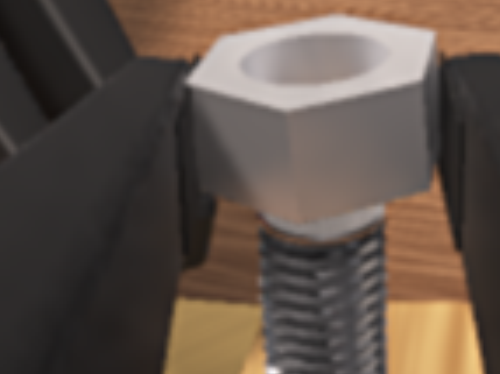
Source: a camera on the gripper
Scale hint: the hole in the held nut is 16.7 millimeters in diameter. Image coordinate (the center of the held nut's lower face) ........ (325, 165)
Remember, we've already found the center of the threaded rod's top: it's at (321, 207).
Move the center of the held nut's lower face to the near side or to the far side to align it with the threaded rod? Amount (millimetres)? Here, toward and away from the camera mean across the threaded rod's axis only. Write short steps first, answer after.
Leading end at (325, 165), threaded rod at (321, 207)
Gap along the axis ≈ 8.2 mm
Pushed straight on, it lands at (327, 226)
Its miss has a component of 19.2 px to the near side
Scale that way ≈ 3.87 px/mm
Offset = 19.2 / 3.87 = 5.0 mm
Final answer: far side, 5.0 mm
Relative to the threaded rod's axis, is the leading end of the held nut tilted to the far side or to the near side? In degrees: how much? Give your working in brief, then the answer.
If it were straight, the held nut would be seen about 64° from end-on
It's seen about 64° from end-on
Its top leans 64 - 64 = 0°
Final answer: 0 degrees
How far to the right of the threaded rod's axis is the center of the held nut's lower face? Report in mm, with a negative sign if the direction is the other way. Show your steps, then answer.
Leading end at (325, 165), threaded rod at (321, 207)
Gap along the axis ≈ 8.2 mm
Pushed straight on, it lands at (327, 226)
Its miss has a component of 5.6 px right
Scale that way ≈ 8.48 px/mm
Offset = 5.6 / 8.48 = 0.7 mm
Final answer: 0.7
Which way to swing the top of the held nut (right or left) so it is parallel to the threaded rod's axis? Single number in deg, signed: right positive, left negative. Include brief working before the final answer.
Leading end at (325, 165)
10 mm back along its center line: (317, 87)
If it were straight, that would be at (322, 86)
The difference has a component of 5.6 px left
At about 8.95 px/mm, that's 5.6 / 8.95 = 0.6 mm
Its top leans asin(0.6 / 10) = 3° that way, so its leading end points right
Final answer: 3
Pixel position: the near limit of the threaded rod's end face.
(321, 235)
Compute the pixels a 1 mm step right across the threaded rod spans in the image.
8.3
